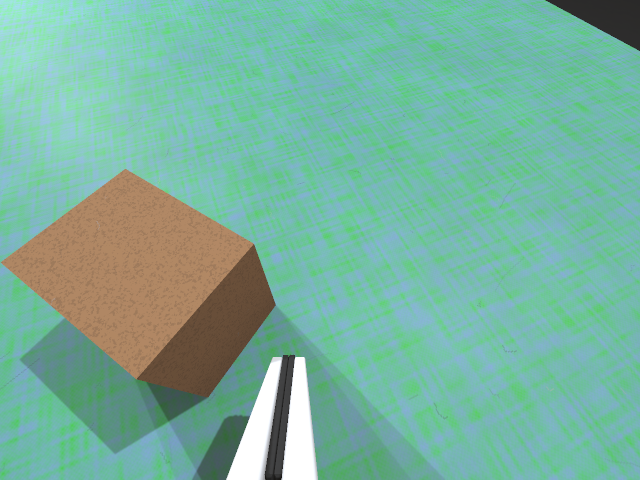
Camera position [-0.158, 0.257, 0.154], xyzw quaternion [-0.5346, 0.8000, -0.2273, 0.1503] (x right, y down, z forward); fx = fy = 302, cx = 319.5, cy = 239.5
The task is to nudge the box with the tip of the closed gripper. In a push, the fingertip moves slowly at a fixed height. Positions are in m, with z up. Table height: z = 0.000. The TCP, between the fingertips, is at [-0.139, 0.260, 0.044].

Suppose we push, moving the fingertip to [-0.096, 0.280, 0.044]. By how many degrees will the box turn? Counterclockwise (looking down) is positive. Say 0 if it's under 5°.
11

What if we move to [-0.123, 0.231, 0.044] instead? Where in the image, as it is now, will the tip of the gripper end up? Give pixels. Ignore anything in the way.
[346, 297]

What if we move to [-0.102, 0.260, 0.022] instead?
[266, 297]

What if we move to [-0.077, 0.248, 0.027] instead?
[274, 239]
